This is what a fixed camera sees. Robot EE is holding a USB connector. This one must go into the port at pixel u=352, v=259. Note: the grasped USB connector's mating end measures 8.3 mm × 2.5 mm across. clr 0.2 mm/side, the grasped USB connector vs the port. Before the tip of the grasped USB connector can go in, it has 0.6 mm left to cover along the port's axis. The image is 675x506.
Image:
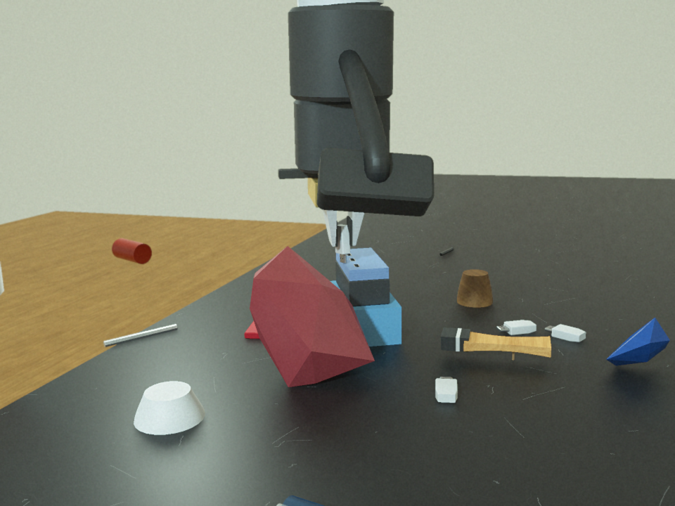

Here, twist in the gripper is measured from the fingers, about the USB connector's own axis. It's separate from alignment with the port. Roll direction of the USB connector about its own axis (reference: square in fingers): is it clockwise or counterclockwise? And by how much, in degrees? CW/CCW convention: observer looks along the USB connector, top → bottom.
Can't tell exactly from this view: somewhere between 7 deg clockwise and 35 deg counterclockwise. A closer look or another angle would help.
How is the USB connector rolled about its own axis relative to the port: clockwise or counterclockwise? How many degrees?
Can't tell exactly from this view: somewhere between 11 deg counterclockwise and 52 deg counterclockwise. I'd look again from closer, or from another side.
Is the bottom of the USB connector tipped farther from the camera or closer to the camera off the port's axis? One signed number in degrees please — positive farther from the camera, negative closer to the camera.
-6
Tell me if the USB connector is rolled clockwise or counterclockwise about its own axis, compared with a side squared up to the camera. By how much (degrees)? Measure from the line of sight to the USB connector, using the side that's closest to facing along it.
Hard to tell from this view: probably between 18 deg counterclockwise and 59 deg counterclockwise. I'd look again from closer, or from another side.
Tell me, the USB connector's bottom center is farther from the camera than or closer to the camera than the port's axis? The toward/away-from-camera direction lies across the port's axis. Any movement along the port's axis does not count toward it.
closer
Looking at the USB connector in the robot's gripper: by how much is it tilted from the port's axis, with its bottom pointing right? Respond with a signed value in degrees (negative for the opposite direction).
2
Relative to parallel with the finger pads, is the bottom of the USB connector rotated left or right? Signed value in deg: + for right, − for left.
2
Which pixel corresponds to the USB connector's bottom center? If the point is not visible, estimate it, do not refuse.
(343, 262)
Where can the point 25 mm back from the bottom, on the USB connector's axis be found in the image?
(341, 228)
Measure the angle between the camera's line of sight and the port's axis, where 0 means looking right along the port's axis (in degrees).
76 deg
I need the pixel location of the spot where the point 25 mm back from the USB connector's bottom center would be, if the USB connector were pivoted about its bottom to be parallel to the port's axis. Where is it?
(342, 229)
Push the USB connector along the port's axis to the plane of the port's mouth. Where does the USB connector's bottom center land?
(343, 263)
